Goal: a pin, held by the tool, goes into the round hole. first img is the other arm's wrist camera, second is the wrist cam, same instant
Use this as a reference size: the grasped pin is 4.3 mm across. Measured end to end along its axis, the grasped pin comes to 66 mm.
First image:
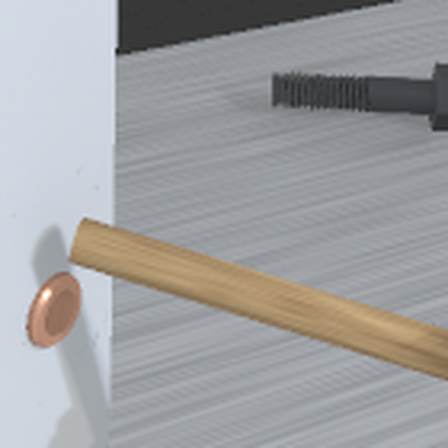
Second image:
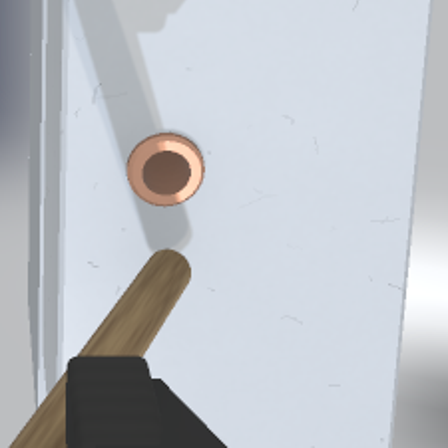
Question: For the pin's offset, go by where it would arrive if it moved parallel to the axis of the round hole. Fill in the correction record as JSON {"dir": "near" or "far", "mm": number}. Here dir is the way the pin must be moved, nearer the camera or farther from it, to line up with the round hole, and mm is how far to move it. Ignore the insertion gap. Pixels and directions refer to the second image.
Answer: {"dir": "near", "mm": 9}

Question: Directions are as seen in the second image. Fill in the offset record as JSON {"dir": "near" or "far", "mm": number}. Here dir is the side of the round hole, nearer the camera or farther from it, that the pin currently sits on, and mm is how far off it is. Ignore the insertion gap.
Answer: {"dir": "far", "mm": 9}

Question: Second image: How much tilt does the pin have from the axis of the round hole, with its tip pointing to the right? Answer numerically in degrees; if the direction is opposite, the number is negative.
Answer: +16

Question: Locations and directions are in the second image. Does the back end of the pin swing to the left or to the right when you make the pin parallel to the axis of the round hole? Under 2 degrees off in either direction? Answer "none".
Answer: right

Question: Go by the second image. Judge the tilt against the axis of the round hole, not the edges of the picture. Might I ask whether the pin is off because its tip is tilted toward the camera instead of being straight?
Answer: No

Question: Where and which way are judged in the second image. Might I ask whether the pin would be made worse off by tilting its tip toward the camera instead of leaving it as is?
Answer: No
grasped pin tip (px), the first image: (77, 240)
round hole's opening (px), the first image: (60, 313)
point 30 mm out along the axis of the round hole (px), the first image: (338, 439)
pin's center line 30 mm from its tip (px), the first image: (399, 340)
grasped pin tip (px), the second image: (168, 271)
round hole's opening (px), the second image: (166, 173)
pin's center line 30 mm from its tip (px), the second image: (84, 395)
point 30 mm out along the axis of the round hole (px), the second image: (220, 340)
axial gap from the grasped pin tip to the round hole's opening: 2 mm
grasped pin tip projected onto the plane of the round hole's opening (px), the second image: (165, 260)
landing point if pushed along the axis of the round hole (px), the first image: (57, 231)
